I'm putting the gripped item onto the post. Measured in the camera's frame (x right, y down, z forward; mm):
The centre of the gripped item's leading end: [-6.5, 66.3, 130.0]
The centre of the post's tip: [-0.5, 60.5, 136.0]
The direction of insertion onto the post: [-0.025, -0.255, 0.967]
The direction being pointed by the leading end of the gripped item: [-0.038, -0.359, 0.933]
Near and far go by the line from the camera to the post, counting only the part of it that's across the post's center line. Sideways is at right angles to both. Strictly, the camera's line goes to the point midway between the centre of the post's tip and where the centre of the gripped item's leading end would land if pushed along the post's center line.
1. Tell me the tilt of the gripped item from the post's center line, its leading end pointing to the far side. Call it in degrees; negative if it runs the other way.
-6
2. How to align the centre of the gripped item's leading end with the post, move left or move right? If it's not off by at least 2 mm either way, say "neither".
Right
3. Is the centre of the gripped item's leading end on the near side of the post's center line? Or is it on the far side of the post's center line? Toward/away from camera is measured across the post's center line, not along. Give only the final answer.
Far side
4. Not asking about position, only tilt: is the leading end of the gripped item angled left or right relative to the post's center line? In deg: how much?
1° left
